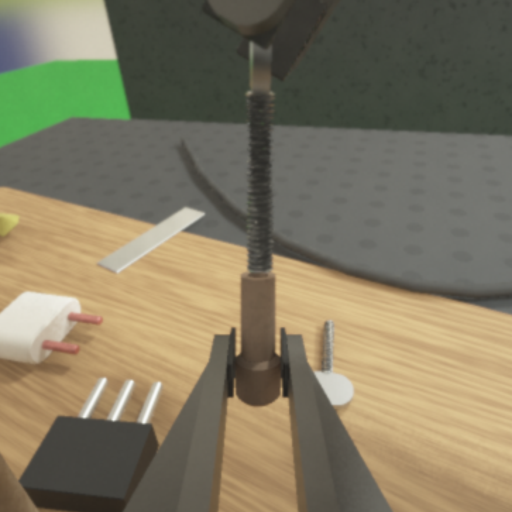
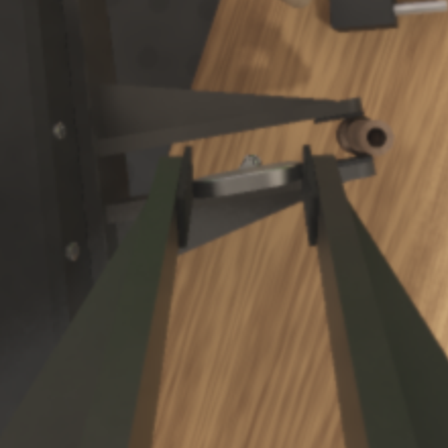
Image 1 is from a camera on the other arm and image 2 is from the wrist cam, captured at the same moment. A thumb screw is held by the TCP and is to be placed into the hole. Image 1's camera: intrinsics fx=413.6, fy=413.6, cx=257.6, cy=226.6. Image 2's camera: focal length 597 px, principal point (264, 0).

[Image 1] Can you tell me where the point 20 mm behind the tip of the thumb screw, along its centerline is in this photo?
(260, 157)
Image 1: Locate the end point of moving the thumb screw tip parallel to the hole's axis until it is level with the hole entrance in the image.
(259, 325)
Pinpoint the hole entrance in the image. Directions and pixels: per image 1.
(258, 274)
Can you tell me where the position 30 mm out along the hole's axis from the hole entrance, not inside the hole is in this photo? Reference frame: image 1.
(258, 161)
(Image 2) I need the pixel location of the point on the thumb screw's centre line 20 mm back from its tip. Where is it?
(250, 170)
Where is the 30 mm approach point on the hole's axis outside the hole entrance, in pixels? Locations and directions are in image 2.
(404, 140)
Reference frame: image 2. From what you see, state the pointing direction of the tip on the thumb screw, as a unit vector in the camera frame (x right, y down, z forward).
[0.00, 0.20, 0.98]
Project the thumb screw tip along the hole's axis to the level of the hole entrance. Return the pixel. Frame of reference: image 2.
(251, 161)
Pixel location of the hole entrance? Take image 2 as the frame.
(376, 137)
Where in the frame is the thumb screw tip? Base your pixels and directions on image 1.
(259, 270)
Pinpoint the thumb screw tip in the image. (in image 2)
(251, 164)
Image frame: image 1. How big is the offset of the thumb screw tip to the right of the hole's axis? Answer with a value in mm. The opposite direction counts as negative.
0
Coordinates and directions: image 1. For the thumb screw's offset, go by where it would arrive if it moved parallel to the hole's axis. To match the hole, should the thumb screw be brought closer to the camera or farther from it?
Farther
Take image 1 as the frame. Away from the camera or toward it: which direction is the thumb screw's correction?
Away from the camera.
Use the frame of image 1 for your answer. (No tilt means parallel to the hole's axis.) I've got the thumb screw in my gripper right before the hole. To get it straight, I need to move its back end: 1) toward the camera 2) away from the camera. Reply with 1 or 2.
2
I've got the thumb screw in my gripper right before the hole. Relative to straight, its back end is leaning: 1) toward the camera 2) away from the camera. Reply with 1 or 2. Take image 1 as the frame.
1
